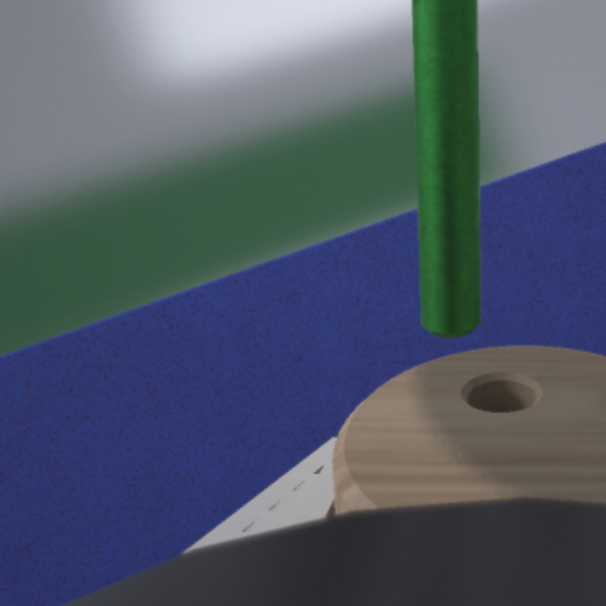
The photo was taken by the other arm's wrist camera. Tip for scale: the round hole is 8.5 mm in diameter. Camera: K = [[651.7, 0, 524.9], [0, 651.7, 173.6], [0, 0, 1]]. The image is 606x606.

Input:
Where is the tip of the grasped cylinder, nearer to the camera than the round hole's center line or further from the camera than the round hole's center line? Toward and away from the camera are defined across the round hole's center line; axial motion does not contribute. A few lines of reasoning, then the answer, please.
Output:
Tip at (451, 329), round hole at (501, 391)
Gap along the axis ≈ 10.0 mm
Pushed straight in, it lands at (453, 411)
Its miss has a component of 18.6 px nearer to the camera
Scale that way ≈ 4.29 px/mm
Offset = 18.6 / 4.29 = 4.3 mm
So: Nearer
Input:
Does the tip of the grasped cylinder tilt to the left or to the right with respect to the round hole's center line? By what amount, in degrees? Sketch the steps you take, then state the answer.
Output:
Tip at (451, 329)
30 mm back along its center line: (446, 60)
If it were straight, that would be at (446, 60)
The difference has a component of 0.0 px to the left
At about 9.56 px/mm, that's 0.0 / 9.56 = 0.0 mm
Its rear end leans asin(0.0 / 30) = 0° that way
So: 0°
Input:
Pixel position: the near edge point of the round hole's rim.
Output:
(503, 409)
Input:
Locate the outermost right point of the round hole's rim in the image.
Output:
(536, 389)
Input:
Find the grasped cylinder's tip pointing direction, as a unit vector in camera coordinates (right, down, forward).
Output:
[0.00, 0.99, 0.17]
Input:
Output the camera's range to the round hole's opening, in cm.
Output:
8.5 cm
